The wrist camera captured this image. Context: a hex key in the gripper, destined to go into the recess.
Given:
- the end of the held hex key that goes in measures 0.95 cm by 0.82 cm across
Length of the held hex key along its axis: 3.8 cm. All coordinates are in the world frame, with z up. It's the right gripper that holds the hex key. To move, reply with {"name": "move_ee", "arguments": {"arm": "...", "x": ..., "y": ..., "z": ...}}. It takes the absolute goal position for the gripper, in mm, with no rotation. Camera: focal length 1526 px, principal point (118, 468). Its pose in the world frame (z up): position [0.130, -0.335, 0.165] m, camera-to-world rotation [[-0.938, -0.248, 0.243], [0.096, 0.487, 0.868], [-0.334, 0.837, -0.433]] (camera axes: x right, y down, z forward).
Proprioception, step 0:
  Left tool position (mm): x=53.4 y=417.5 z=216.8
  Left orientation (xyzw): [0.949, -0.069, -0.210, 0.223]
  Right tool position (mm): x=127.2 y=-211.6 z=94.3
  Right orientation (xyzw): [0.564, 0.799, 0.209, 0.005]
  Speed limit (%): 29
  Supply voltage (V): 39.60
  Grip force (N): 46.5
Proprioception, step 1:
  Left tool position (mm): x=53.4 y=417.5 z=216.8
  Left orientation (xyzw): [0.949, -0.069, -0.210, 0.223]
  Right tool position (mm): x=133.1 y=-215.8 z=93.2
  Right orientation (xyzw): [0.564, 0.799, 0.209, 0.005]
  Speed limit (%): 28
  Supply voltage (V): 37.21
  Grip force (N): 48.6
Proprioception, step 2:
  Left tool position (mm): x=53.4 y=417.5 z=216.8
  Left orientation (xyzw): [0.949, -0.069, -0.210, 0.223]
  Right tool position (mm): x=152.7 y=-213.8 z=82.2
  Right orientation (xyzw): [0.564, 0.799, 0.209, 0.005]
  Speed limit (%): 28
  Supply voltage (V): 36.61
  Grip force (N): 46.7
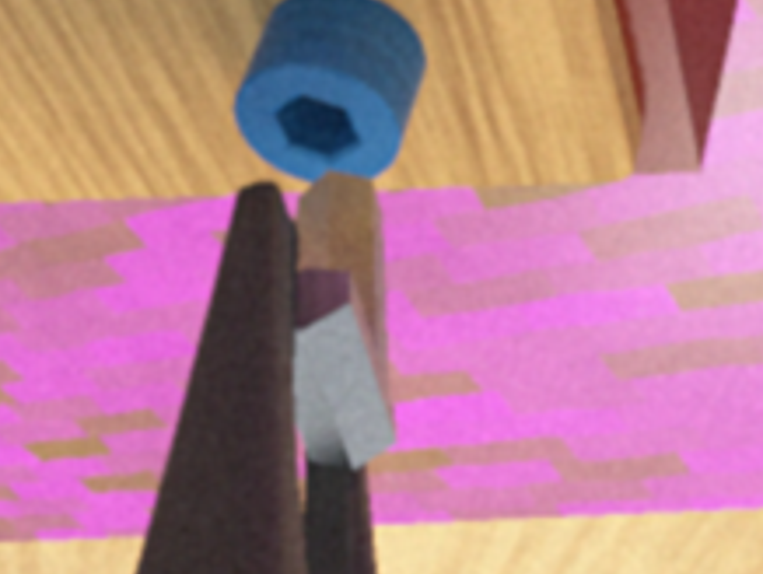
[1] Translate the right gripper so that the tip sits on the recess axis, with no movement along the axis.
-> {"name": "move_ee", "arguments": {"arm": "right", "x": 159.1, "y": -210.0, "z": 82.2}}
